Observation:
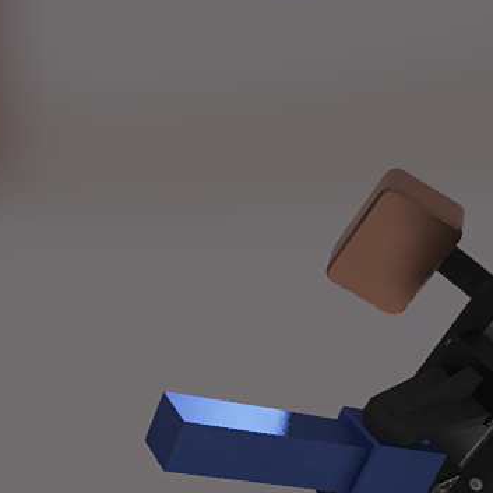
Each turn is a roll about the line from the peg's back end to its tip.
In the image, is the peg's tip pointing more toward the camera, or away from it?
Toward
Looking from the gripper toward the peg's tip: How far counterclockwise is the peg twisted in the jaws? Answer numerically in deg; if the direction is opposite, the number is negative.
-14
